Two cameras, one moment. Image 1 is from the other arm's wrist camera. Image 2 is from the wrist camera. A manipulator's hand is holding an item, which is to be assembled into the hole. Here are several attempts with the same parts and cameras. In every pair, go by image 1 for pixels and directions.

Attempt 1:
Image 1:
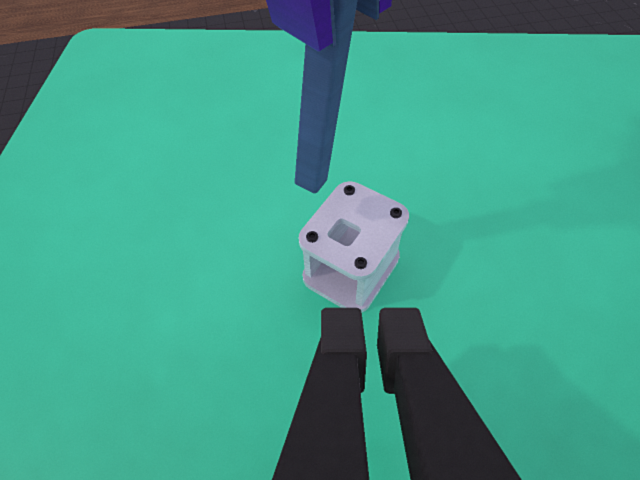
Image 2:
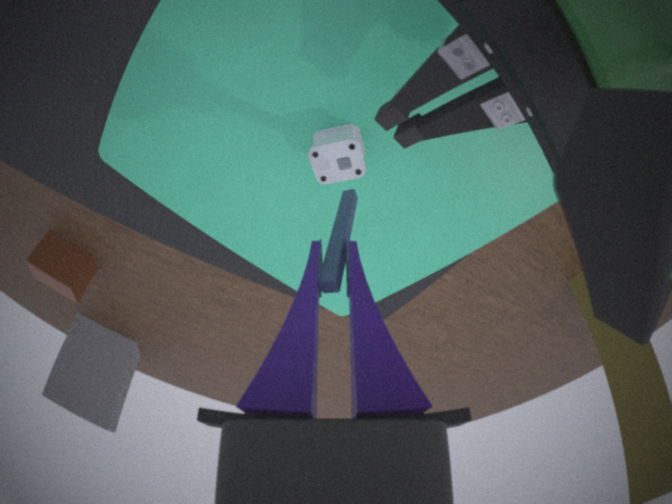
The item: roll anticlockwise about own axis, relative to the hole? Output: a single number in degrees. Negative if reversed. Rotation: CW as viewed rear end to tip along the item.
4

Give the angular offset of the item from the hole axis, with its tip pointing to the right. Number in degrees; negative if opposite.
-7

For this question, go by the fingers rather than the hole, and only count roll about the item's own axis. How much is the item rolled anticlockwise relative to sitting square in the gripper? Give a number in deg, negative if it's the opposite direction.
18

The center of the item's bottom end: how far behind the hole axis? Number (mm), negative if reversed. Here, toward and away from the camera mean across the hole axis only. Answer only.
5.4

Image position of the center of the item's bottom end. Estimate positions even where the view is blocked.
[310, 181]

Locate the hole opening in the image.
[344, 232]

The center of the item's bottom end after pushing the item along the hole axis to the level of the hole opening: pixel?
[313, 220]

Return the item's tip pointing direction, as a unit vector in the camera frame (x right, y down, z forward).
[-0.10, 0.56, 0.82]

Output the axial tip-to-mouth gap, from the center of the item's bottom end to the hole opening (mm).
23.1

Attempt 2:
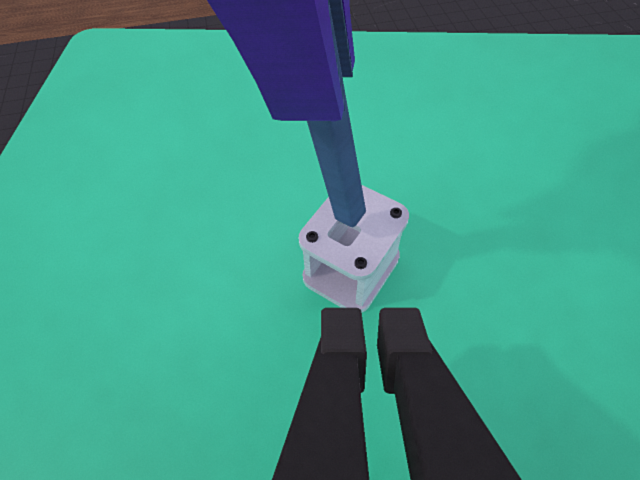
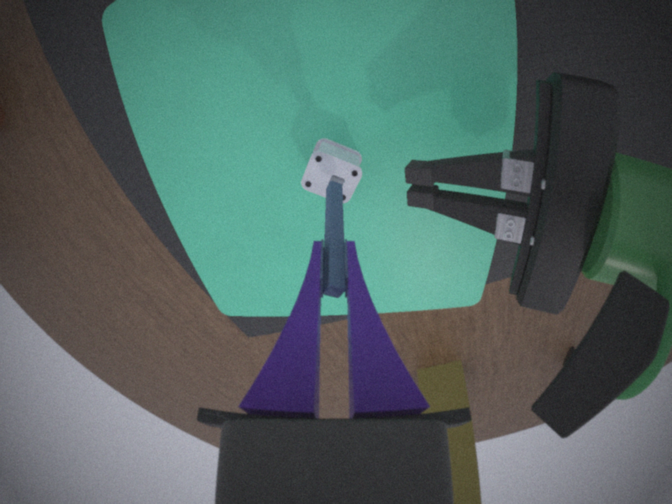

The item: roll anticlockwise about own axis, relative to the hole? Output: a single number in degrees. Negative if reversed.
-2

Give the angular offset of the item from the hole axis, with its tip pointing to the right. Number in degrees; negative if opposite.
9

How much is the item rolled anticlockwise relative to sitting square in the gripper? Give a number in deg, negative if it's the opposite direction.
-24

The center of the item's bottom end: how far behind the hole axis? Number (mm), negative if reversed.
0.6

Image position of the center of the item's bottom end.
[350, 214]

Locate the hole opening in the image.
[344, 232]

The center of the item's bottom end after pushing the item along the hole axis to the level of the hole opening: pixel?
[349, 231]

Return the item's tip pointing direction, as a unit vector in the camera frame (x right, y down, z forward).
[0.19, 0.51, 0.84]

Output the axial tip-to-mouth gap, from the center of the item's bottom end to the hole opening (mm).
10.4

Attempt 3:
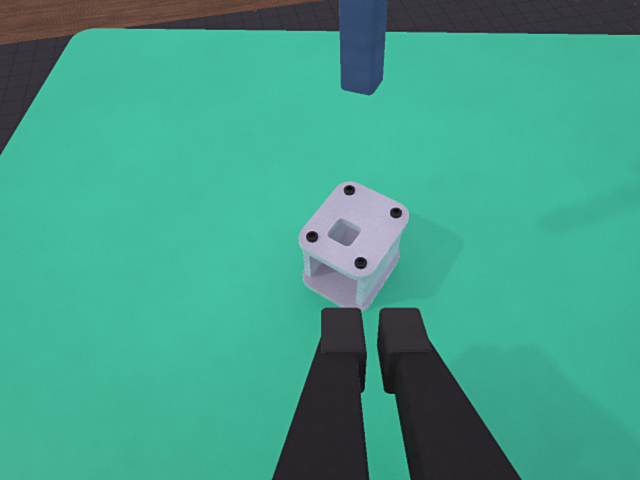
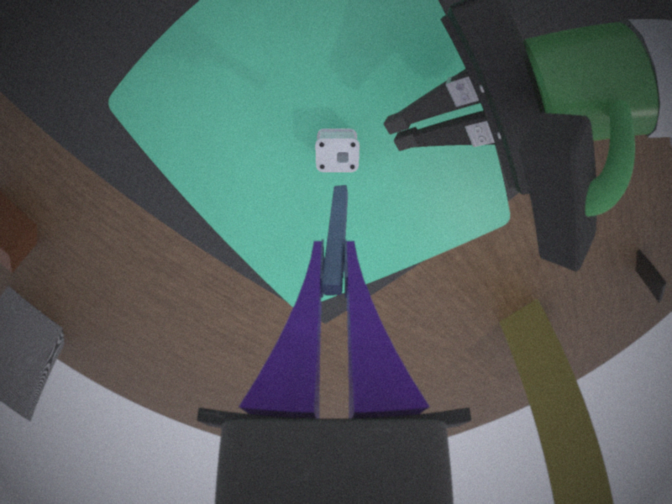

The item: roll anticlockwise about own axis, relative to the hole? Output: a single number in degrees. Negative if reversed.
9

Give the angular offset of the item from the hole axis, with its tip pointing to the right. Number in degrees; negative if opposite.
3

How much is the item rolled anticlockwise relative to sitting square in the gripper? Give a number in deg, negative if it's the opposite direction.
9

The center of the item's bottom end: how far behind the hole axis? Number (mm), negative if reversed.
1.8

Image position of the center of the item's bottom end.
[361, 84]

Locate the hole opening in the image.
[344, 232]

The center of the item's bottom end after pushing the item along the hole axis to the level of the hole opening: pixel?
[351, 228]

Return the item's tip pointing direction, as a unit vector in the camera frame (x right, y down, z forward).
[0.05, 0.64, 0.77]

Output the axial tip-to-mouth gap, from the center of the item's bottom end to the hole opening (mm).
65.5

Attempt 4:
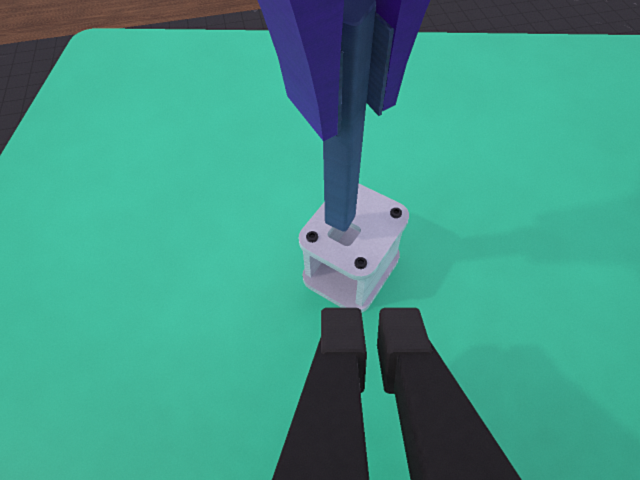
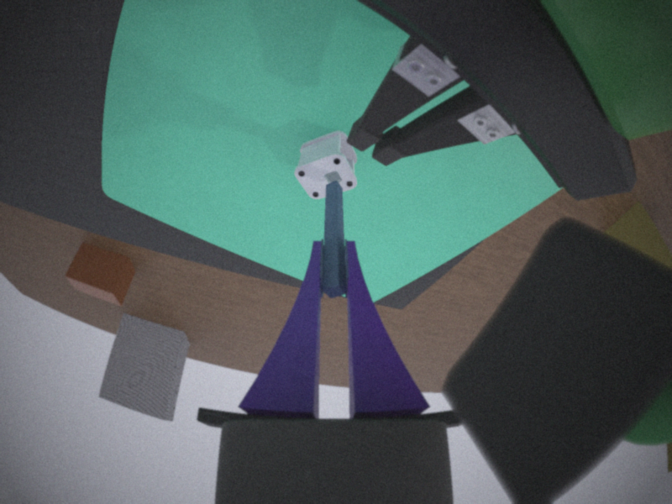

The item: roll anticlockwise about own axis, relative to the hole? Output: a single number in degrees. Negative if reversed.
5

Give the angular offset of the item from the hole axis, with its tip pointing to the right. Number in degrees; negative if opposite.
0

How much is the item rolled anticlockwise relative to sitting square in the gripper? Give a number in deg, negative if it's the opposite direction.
30

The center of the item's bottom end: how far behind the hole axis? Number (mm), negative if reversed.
0.3

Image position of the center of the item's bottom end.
[340, 218]

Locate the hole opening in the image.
[344, 232]

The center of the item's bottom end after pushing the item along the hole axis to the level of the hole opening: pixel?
[339, 231]

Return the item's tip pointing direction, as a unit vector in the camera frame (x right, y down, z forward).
[0.02, 0.46, 0.89]

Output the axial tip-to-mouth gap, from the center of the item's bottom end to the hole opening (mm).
8.2

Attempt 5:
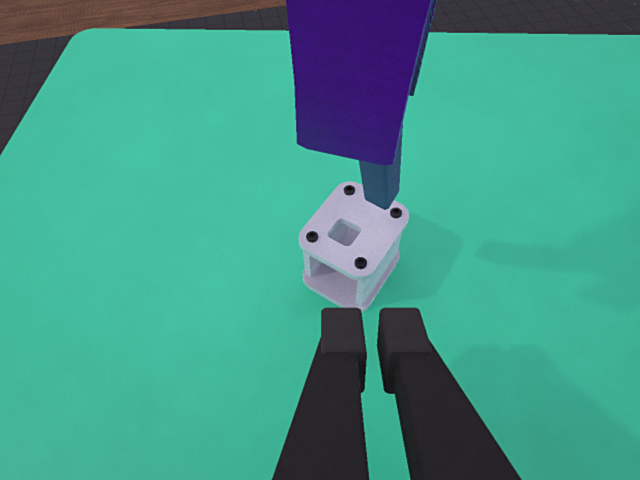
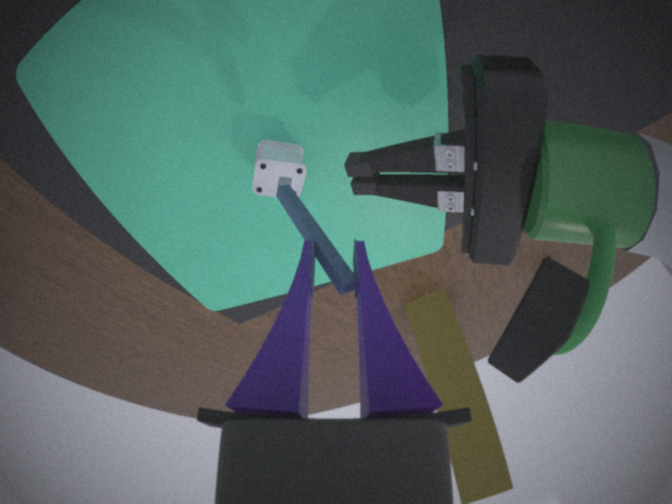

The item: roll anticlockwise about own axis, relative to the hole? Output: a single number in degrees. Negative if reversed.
0

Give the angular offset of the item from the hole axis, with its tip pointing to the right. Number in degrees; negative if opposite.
5

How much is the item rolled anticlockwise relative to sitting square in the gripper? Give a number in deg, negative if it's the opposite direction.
-18

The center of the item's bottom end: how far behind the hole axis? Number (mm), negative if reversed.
-1.2

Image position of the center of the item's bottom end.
[381, 193]

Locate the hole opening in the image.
[344, 232]

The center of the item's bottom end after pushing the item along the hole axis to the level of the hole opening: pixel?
[375, 237]

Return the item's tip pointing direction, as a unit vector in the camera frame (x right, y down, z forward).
[0.15, 0.25, 0.96]

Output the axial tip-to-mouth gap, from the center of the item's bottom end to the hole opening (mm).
25.8

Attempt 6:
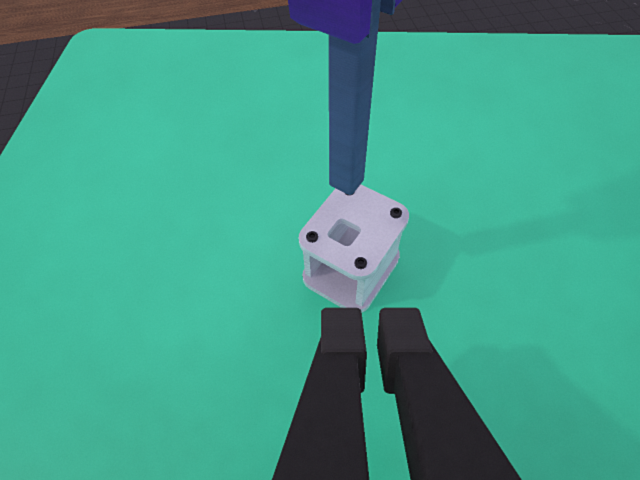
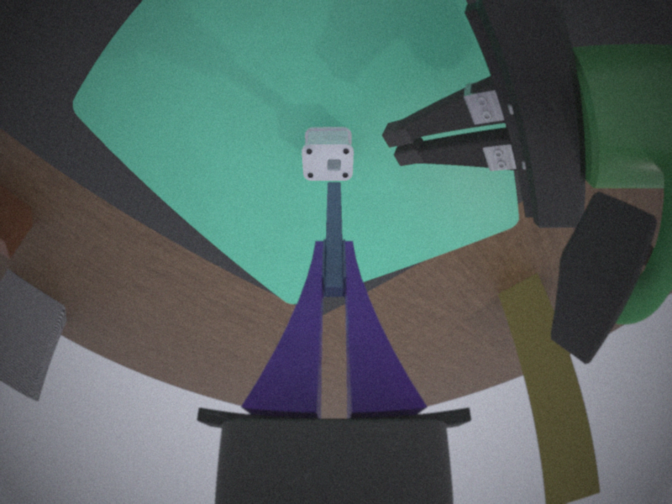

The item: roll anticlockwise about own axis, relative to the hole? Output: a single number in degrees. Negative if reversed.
0

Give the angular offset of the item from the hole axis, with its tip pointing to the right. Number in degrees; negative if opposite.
0

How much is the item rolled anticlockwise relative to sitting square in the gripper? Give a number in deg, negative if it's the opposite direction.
0

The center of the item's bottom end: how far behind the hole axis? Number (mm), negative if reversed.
0.0

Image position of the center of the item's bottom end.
[346, 182]

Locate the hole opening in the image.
[344, 232]

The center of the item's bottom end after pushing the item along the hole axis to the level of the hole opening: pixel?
[344, 232]

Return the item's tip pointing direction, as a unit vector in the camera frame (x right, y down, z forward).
[0.02, 0.55, 0.83]

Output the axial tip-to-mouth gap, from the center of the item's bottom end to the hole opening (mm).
28.8
